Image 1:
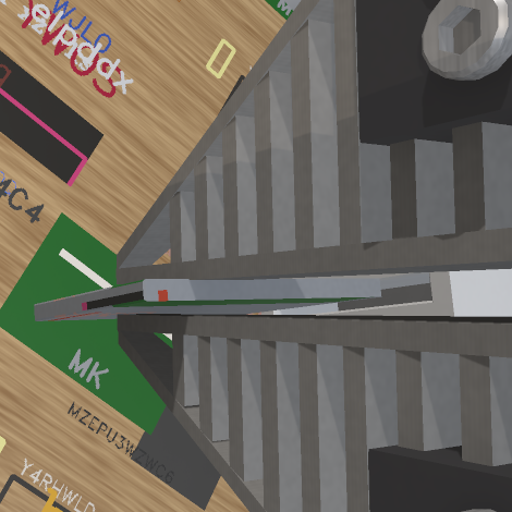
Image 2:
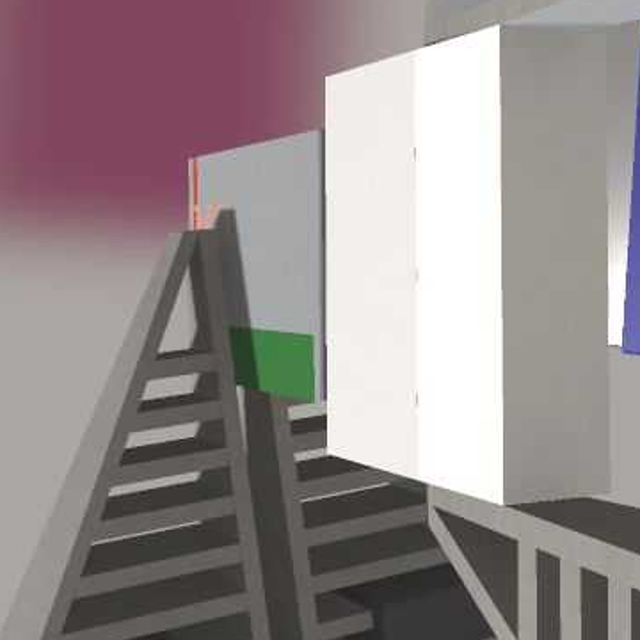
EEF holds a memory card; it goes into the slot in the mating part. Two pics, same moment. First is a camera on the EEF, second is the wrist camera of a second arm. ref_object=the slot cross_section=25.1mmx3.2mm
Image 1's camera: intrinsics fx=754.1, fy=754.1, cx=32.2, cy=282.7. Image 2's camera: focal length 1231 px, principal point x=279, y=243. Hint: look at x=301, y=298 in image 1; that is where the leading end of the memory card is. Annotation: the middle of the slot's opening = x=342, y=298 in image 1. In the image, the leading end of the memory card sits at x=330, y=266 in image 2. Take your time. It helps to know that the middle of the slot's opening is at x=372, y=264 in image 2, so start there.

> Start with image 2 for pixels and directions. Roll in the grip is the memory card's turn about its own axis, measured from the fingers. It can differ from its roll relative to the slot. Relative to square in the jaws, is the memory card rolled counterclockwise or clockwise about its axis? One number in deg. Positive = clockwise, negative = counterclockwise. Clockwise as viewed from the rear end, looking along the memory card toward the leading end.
-5
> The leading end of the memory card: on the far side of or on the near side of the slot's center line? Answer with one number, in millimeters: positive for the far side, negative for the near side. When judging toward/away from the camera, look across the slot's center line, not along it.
0.0
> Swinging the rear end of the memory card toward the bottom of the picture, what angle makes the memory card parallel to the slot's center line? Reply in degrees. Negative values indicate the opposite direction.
0
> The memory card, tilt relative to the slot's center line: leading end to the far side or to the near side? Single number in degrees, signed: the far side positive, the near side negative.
0
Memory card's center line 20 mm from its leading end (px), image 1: x=172, y=301
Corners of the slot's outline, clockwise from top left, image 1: x=273, y=296, x=427, y=273, x=430, y=300, x=275, y=318
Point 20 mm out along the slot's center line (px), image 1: x=222, y=300
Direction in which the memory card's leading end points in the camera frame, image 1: [0.90, -0.01, 0.44]
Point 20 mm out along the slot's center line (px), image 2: x=270, y=265
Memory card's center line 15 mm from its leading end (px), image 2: x=260, y=266
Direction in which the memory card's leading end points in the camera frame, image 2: [0.43, -0.02, -0.90]
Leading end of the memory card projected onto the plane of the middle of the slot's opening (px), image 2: x=372, y=265
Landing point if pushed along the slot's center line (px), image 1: x=343, y=298
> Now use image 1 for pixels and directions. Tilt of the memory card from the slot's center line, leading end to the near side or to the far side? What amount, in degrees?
0°
